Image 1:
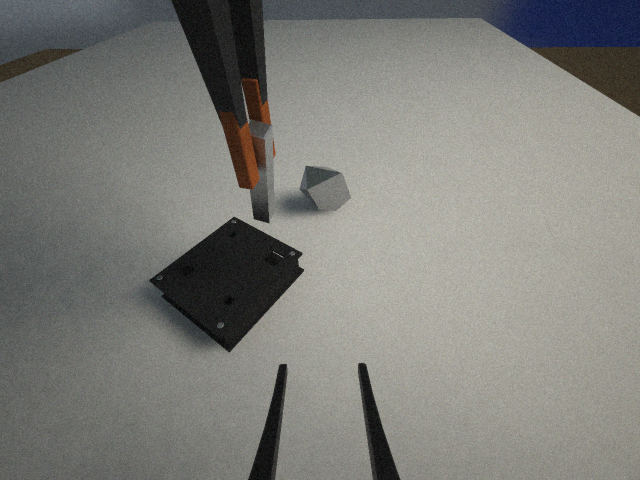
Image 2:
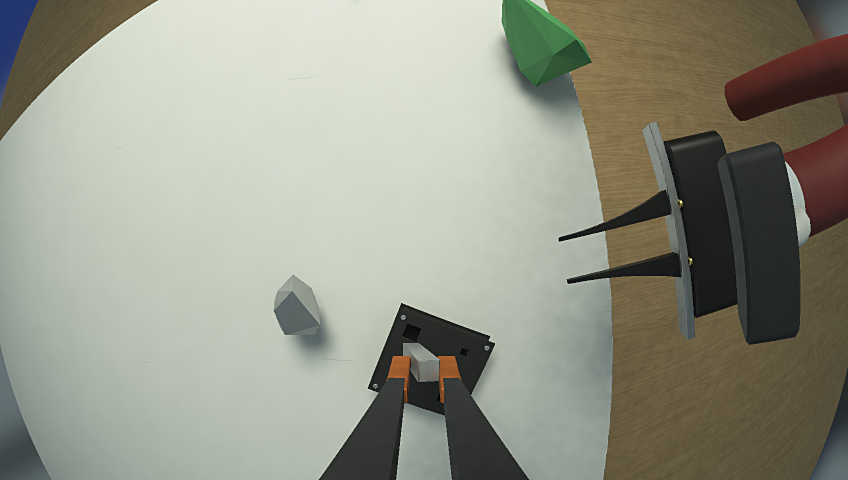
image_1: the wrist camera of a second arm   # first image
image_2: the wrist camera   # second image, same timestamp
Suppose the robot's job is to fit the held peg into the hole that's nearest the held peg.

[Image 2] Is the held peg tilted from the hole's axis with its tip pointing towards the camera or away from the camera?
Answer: Away
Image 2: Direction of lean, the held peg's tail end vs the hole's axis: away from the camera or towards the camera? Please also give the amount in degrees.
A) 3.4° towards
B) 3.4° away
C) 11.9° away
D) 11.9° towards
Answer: D
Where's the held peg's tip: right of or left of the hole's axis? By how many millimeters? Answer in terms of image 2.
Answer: Right, 0.9 mm
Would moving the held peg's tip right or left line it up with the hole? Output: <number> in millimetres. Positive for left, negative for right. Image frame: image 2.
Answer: 0.9
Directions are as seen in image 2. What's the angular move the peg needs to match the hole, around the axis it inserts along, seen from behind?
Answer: 21.7 degrees clockwise
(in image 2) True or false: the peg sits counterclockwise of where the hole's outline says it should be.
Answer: True.
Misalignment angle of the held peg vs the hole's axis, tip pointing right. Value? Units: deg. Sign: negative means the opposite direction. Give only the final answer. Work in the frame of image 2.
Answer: -8.3
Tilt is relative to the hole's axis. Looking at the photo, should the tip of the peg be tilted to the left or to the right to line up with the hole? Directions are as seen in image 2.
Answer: To the right.
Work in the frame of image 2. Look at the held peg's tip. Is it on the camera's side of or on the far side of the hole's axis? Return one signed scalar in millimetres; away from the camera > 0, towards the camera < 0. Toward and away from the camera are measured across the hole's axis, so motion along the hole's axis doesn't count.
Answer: -0.6
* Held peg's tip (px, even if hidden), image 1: (264, 215)
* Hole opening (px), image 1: (273, 257)
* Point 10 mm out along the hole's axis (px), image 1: (271, 248)
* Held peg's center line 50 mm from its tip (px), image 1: (259, 156)
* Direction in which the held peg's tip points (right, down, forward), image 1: [-0.12, 0.52, 0.85]
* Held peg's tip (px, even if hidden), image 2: (410, 350)
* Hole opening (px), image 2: (411, 333)
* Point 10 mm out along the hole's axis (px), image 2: (411, 336)
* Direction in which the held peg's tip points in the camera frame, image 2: [-0.17, 0.18, 0.97]
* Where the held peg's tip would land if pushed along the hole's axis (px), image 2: (412, 332)
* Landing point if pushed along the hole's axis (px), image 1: (273, 258)
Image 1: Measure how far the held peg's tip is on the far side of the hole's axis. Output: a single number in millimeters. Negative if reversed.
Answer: -1.1
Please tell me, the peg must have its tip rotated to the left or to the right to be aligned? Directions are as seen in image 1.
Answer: To the right.
